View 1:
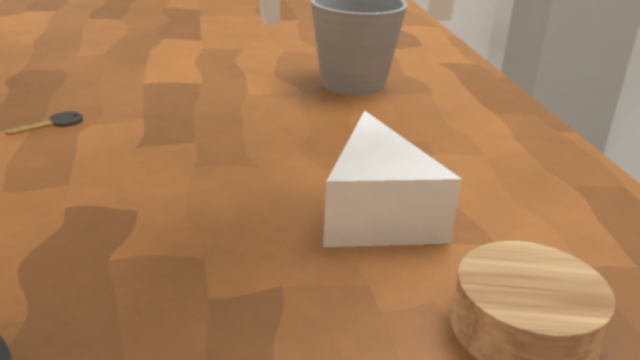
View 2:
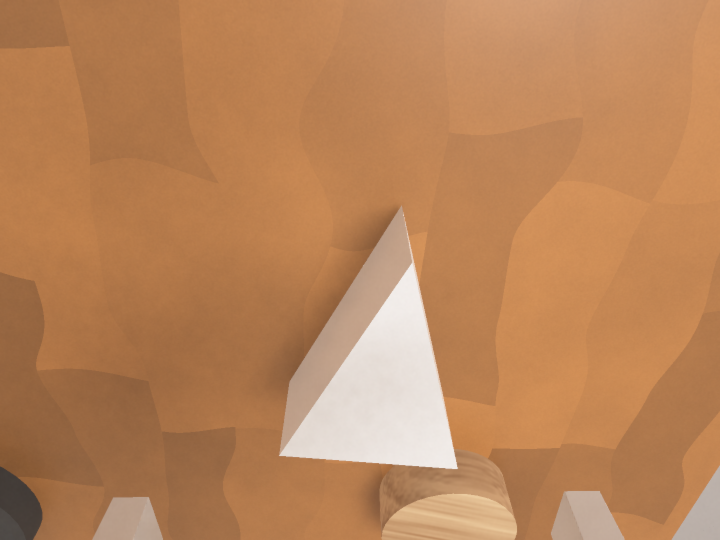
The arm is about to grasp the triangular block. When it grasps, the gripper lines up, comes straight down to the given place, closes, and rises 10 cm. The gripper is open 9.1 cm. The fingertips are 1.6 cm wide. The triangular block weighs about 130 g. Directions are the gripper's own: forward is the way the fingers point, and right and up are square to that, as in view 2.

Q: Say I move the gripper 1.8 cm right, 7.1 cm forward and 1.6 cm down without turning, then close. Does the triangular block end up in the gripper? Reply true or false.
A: true

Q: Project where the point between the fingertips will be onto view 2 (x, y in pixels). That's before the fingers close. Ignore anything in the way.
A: (406, 358)

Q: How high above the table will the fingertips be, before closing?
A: 3.8 cm

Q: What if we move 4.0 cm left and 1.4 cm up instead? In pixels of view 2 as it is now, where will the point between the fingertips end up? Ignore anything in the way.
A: (167, 479)

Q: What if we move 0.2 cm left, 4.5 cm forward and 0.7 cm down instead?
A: (348, 394)

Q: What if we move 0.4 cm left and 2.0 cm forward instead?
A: (339, 446)

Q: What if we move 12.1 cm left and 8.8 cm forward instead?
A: (23, 298)
